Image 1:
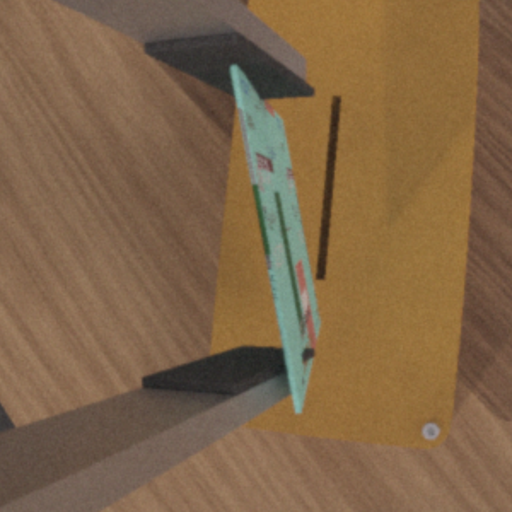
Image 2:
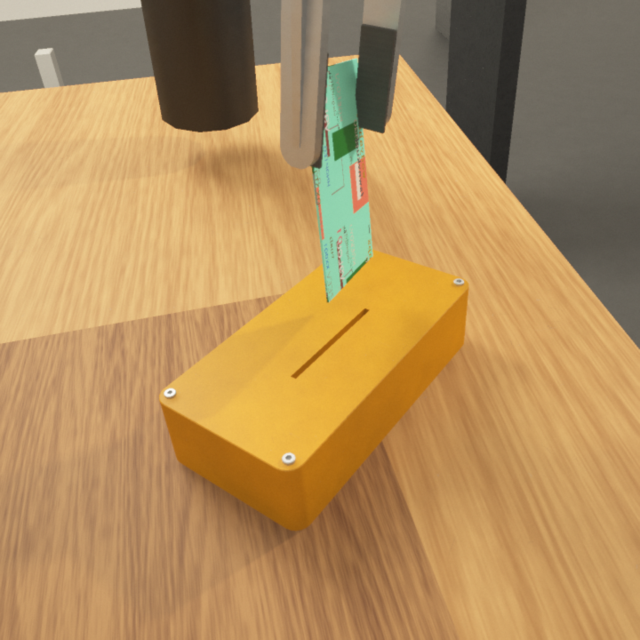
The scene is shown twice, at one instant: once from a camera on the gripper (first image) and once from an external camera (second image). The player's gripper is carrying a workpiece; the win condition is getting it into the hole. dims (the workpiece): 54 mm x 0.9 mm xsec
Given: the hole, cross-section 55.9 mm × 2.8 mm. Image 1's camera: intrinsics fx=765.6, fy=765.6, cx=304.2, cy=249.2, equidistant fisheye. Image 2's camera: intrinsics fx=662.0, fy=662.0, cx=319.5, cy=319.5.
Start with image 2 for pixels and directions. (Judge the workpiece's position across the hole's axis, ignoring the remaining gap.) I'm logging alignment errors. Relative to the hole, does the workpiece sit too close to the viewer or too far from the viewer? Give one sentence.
It sits too far from the viewer.

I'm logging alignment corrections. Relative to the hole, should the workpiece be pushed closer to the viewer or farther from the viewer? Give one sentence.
It should be pushed closer to the viewer.

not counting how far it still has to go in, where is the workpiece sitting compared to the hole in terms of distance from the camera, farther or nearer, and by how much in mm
farther, 11 mm

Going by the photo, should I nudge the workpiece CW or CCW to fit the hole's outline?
Nudge it 15° CW.

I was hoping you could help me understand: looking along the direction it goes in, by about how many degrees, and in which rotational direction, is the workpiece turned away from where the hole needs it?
15° counterclockwise

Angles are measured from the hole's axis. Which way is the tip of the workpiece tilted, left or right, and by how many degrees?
Right, 2 degrees

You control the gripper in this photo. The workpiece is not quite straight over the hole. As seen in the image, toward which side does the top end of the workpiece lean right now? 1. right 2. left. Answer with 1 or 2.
2

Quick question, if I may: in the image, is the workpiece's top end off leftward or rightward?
It is off 2° leftward.

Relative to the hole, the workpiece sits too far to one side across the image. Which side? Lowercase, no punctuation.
right

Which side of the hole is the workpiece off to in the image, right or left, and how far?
Right, 10 mm

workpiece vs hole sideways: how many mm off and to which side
10 mm, right

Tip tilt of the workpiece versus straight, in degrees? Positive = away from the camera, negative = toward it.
-13°

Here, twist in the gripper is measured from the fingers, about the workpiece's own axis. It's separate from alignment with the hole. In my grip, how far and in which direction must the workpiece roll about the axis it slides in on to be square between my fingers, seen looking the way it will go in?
10° clockwise
